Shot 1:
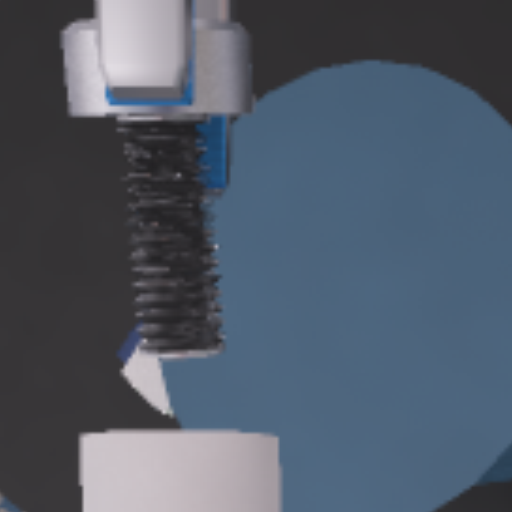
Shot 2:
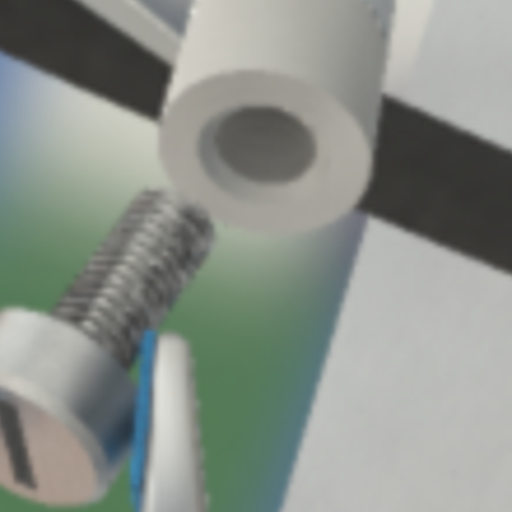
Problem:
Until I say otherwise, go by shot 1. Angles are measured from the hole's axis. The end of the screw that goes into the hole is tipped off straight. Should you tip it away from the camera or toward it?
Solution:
toward

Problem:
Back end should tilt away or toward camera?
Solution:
away

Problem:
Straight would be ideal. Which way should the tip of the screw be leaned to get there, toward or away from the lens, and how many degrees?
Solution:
Toward the lens, 16°

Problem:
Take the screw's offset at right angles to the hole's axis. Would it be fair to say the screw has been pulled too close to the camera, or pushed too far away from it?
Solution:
pulled

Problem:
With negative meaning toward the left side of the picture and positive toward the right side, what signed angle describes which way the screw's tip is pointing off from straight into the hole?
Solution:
+3°

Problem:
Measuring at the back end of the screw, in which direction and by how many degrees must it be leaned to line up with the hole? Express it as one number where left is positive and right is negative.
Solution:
-3°
